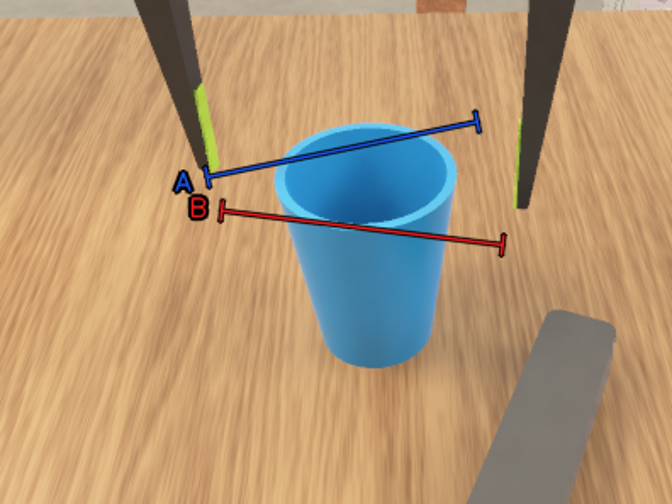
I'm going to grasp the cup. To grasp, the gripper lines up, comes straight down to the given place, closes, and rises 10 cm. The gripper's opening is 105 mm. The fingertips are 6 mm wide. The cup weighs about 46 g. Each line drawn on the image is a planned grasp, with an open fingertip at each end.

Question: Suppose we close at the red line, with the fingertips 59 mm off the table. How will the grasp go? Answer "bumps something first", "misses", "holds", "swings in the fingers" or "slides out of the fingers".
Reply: holds
